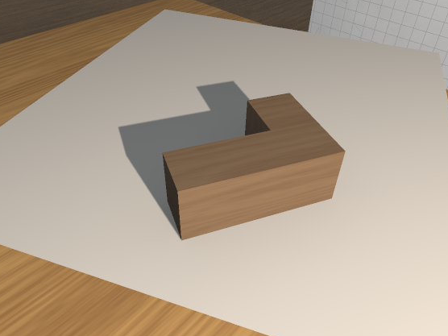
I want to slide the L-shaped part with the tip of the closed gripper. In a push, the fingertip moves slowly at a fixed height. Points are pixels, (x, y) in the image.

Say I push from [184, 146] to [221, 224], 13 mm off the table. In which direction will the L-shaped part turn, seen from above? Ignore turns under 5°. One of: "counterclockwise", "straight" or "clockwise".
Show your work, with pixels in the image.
In the image, it goes mostly down.
The center of mass is at [260, 164].
The push's line passes left of the center of mass.
Pushing down, left of the center of mass, turns it counterclockwise.
Answer: counterclockwise
